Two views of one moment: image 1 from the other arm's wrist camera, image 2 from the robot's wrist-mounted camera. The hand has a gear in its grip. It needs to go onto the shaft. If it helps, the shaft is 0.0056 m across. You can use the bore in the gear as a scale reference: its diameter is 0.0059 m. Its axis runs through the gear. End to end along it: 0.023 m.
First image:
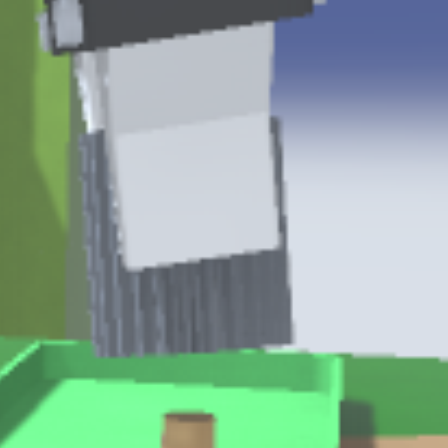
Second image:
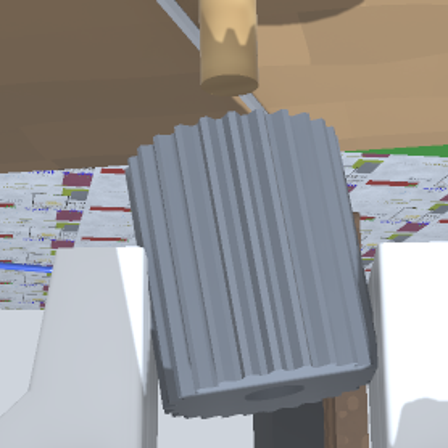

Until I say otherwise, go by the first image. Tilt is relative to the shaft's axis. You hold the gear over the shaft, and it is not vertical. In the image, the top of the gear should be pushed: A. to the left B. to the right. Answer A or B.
B
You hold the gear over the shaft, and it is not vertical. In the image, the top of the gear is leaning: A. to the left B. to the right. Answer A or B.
A
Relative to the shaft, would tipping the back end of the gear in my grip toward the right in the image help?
Yes
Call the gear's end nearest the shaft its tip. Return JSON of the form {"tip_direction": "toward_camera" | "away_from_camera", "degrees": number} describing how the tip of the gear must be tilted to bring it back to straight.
{"tip_direction": "away_from_camera", "degrees": 8}
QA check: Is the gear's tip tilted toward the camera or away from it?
The tip is tilted 8° toward the camera.
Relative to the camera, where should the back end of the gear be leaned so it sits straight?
Toward the camera
